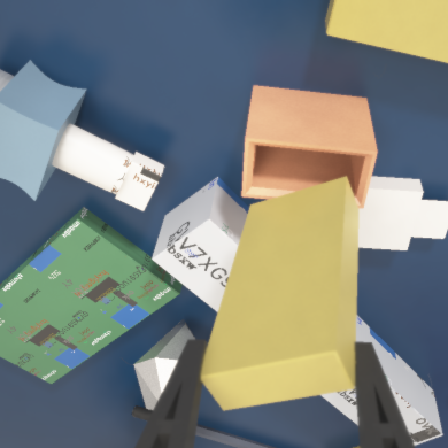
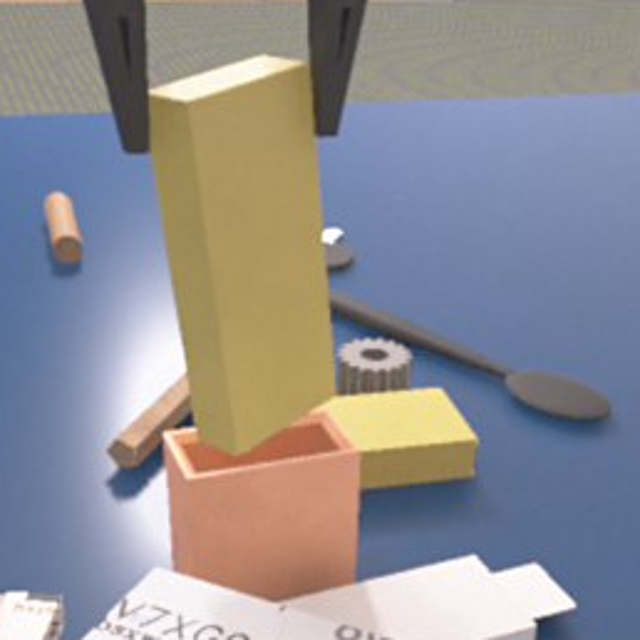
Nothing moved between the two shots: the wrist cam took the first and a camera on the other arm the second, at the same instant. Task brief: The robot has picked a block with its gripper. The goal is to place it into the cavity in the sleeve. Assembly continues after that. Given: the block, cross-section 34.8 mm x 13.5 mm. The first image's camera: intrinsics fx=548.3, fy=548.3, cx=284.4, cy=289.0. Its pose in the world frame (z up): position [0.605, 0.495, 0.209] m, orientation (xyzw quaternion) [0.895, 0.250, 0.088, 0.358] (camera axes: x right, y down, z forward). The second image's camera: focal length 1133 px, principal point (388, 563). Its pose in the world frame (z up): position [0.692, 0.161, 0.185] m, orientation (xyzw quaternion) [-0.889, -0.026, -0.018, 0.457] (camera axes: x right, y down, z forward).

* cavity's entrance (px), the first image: (307, 174)
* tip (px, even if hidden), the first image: (304, 206)
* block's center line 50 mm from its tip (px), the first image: (288, 304)
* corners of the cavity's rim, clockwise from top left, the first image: (254, 147), (366, 159), (356, 200), (251, 189)
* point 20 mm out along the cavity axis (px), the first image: (307, 208)
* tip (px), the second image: (268, 419)
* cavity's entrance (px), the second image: (261, 441)
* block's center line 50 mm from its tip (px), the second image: (243, 215)
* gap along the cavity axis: 9.8 mm
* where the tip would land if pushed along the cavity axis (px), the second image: (269, 454)
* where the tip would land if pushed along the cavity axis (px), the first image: (304, 190)
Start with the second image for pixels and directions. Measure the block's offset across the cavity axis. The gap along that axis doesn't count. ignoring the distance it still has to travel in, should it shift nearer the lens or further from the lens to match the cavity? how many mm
further from the lens, 6.3 mm
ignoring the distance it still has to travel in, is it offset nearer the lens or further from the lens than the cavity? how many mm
nearer the lens, 6.3 mm
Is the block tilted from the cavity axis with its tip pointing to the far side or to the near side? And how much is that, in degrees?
0 degrees
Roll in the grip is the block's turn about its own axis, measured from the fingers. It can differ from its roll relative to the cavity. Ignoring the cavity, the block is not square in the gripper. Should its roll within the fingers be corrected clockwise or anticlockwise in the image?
Clockwise
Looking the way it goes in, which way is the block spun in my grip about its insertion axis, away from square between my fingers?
Counterclockwise
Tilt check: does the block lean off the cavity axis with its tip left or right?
right
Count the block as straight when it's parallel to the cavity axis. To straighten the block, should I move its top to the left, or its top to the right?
Top to the right
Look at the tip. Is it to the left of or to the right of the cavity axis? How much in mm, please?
right, 1.8 mm
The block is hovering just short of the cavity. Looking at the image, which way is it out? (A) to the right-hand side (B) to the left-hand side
A
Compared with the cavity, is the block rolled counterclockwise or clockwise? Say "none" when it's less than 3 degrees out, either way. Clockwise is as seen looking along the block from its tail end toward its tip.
counterclockwise
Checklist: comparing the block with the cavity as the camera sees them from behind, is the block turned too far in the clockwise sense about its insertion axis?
No
